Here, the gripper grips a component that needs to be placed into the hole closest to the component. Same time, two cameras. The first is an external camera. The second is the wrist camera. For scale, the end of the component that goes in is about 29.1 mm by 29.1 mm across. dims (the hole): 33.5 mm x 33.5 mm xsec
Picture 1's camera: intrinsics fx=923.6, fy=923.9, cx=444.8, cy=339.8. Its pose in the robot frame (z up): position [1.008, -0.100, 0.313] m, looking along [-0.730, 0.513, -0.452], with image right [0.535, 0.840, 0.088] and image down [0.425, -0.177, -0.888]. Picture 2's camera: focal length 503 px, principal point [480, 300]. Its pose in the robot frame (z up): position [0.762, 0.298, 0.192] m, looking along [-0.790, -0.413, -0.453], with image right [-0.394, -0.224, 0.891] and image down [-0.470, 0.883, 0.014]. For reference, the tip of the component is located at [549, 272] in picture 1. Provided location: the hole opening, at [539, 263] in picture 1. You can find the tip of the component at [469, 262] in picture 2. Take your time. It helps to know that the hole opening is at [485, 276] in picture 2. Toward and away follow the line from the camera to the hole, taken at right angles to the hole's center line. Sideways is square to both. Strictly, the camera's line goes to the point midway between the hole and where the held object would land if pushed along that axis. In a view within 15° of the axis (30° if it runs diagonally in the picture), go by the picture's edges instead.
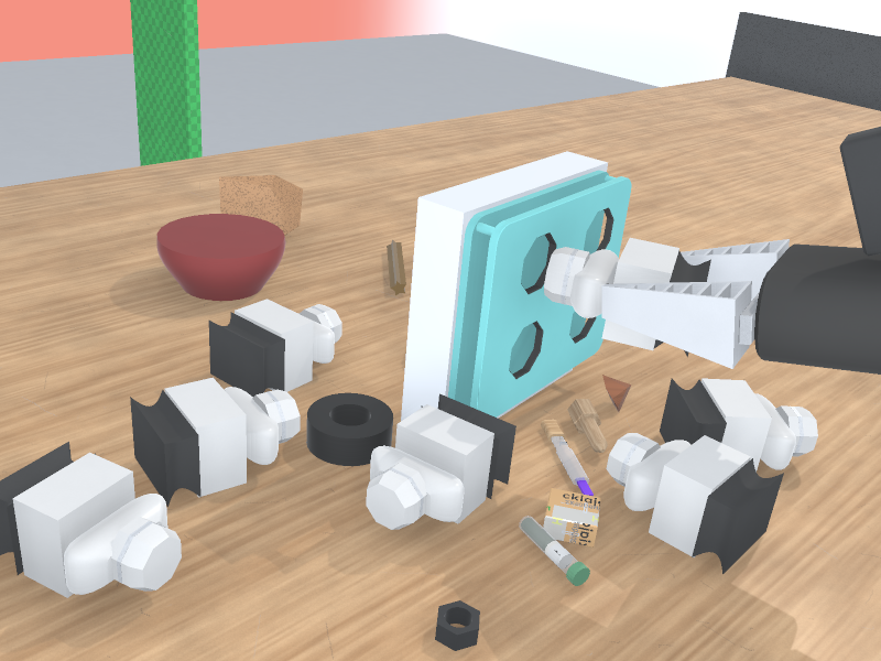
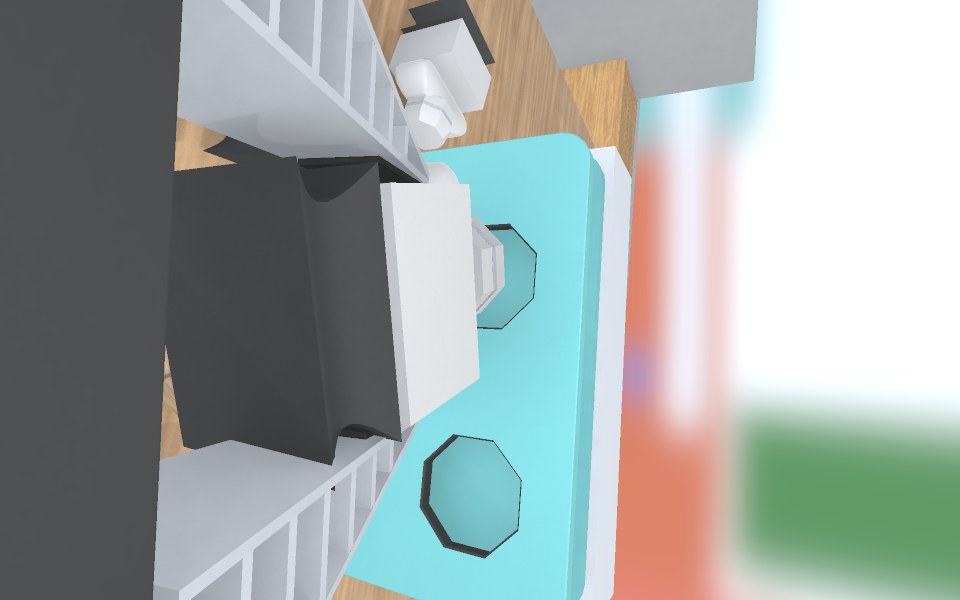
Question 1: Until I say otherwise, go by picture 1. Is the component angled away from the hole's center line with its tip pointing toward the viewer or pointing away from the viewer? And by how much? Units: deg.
toward, 18°
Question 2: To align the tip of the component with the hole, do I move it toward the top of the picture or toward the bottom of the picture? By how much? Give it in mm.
up, 2.5 mm
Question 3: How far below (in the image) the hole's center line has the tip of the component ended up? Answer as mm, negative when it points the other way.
2.5
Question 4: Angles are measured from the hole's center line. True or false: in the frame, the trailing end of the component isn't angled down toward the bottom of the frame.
True
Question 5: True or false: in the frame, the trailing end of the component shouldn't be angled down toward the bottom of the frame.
False
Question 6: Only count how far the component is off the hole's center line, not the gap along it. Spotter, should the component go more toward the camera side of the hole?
No
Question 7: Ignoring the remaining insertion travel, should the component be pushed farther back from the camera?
Yes.
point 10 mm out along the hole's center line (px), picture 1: [553, 268]
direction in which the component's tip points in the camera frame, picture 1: [-0.94, -0.23, 0.24]
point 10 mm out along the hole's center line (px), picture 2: [471, 269]
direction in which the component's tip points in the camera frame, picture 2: [0.46, -0.19, 0.87]
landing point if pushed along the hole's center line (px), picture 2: [482, 268]
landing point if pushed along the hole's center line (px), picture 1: [536, 267]
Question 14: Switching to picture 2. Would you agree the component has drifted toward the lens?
No
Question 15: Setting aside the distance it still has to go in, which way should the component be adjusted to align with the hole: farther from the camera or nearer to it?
Nearer
